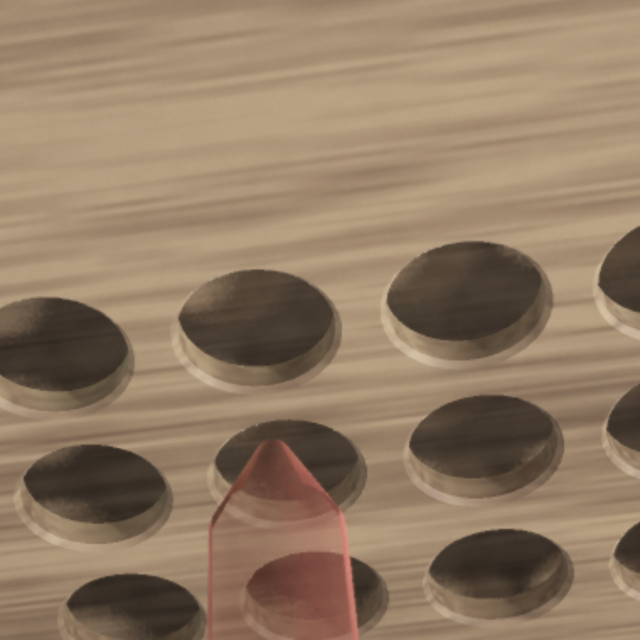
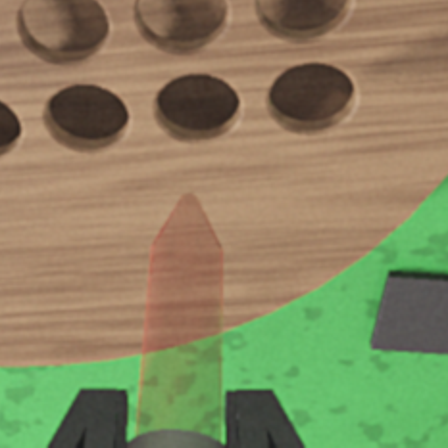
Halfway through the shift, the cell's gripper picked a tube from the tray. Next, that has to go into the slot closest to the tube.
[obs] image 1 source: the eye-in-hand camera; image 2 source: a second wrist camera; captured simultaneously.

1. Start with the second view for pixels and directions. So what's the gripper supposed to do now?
Swing the tube's rear end 8° toward the camera, pivoting on its tip. Shift the tube 3.3 mm toward the camera. Then slide it straight in.
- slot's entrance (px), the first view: (256, 333)
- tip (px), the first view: (272, 452)
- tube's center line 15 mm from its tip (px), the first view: (281, 601)
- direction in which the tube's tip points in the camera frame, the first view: [-0.03, -0.43, 0.90]
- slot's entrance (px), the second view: (198, 109)
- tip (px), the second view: (189, 198)
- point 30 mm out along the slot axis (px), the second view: (195, 258)
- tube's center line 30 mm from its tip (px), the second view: (179, 410)
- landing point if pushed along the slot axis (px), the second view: (191, 125)
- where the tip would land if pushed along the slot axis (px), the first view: (268, 304)
